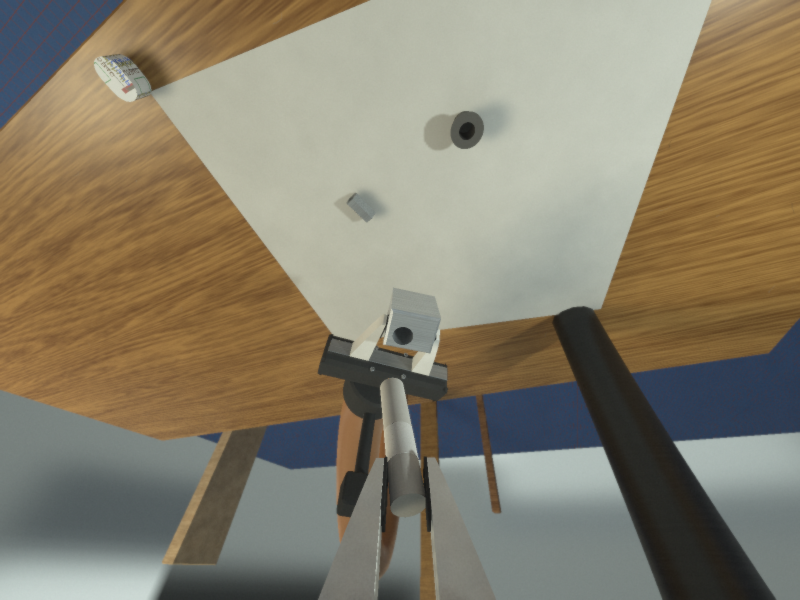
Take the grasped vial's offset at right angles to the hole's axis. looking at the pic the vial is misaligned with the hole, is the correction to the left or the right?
to the right
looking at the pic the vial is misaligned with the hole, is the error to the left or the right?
to the left
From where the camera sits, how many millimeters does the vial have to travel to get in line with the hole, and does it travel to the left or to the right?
7.2 mm, to the right
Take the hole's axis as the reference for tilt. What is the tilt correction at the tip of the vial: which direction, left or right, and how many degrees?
Right, 8°
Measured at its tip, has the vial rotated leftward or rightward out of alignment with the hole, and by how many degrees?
Leftward, 8°
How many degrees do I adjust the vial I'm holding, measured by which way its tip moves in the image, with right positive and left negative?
8°
